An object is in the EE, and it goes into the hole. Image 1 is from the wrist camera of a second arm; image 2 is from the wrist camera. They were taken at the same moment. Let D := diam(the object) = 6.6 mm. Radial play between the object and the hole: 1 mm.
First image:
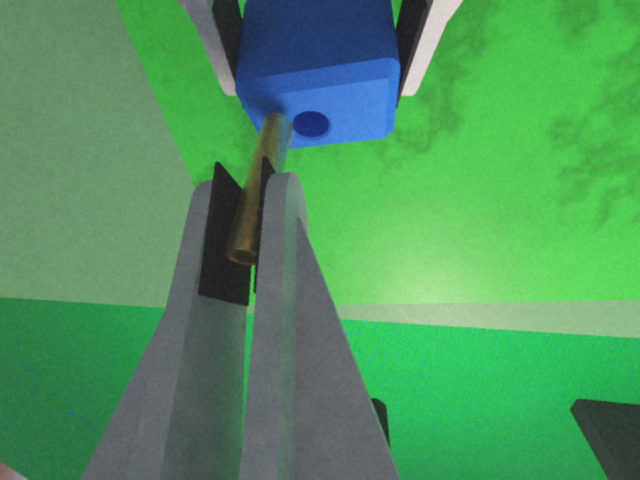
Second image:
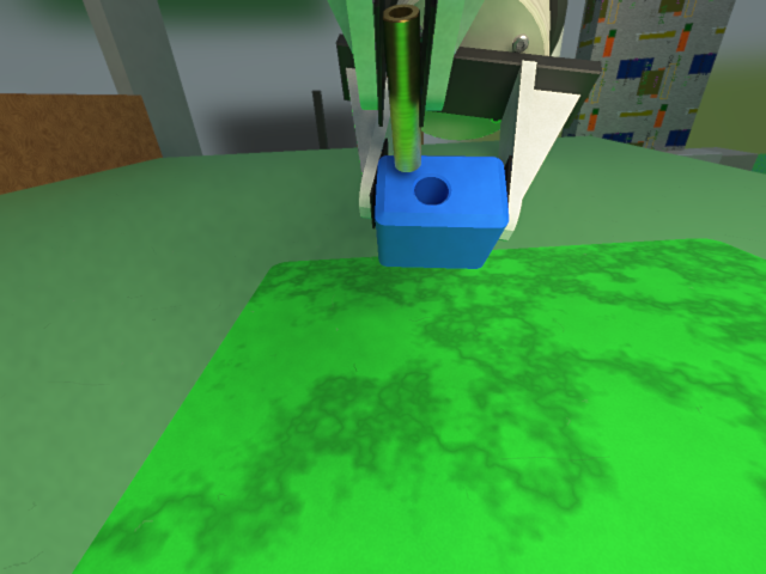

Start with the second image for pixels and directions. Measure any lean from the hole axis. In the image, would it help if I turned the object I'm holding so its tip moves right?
No

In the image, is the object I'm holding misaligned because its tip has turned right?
Yes

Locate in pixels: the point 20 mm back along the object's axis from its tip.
(403, 80)

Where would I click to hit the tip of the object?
(407, 163)

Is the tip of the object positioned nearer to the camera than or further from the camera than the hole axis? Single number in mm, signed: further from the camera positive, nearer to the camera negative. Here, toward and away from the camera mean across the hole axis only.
5

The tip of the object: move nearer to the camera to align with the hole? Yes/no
Yes

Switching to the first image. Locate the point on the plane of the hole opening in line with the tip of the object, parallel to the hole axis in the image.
(278, 113)

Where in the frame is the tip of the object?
(277, 125)

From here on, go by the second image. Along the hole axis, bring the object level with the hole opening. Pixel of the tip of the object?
(407, 171)

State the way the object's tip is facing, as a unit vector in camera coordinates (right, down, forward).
[0.10, 0.51, 0.85]

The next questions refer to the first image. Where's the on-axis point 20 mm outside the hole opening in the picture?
(310, 204)

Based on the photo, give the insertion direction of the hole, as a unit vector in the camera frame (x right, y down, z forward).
[-0.01, -0.95, 0.32]

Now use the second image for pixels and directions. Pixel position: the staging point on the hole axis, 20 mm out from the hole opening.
(443, 125)

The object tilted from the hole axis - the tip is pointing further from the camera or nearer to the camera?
Nearer

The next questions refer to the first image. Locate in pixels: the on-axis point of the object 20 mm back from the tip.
(258, 202)

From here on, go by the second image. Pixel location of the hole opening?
(431, 189)

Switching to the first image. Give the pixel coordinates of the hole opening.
(310, 126)

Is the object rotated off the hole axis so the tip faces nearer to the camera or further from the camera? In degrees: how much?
Further, 8 degrees

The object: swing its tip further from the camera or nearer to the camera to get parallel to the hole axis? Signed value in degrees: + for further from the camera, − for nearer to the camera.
-8
